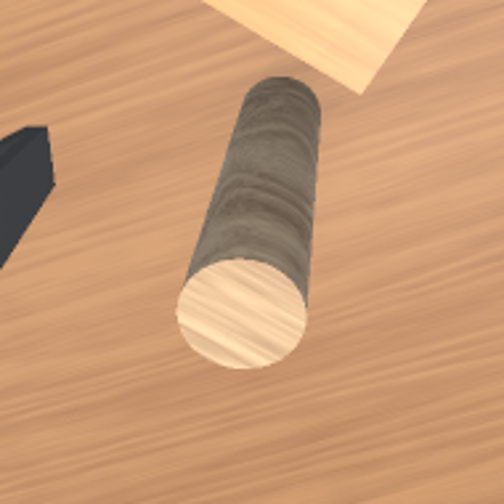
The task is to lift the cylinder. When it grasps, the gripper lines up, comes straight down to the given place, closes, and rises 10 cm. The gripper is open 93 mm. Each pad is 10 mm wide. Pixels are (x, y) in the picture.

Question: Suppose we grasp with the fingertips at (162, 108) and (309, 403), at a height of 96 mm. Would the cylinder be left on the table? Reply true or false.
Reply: false
